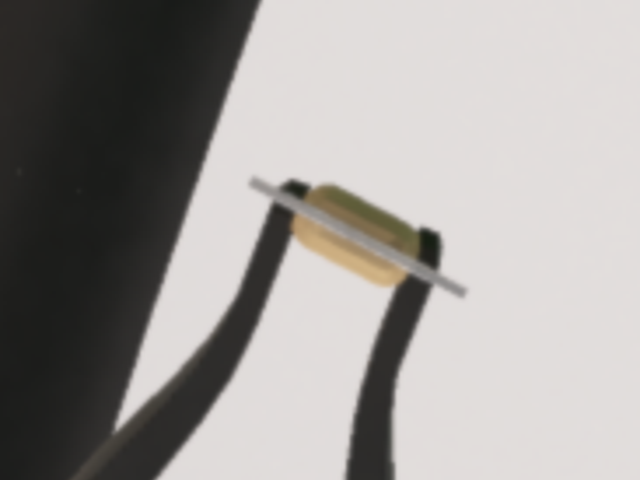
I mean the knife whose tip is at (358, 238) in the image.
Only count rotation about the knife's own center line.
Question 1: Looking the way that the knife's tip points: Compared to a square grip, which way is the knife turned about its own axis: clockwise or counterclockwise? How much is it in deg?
7.6 degrees counterclockwise

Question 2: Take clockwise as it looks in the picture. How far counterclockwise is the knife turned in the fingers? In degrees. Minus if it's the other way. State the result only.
-7.6

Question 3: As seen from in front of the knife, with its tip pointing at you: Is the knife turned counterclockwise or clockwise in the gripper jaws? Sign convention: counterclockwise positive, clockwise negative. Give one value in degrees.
-7.6
